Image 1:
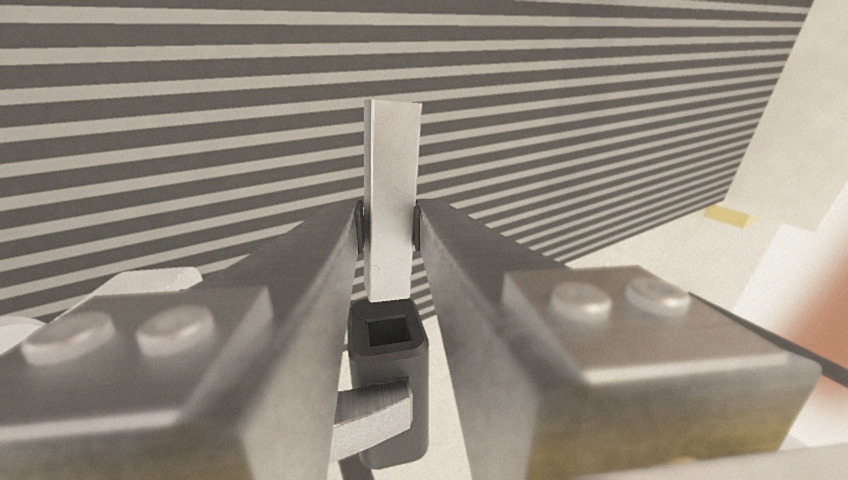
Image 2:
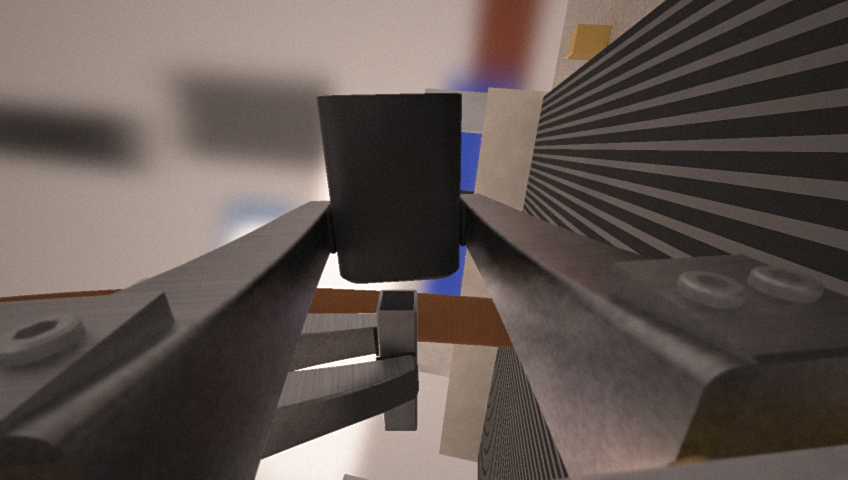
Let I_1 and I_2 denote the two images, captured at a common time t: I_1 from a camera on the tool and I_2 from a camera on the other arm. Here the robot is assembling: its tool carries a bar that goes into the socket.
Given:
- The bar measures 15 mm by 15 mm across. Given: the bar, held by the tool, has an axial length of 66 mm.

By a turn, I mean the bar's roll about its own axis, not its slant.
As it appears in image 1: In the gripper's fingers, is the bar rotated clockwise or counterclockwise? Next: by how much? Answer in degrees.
counterclockwise, 11°
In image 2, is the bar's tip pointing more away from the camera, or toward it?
toward
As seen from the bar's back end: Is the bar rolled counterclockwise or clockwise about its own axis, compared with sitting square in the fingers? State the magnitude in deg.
counterclockwise, 11°
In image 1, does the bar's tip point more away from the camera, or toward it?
away
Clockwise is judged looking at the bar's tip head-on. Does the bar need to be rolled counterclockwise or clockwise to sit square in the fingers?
counterclockwise
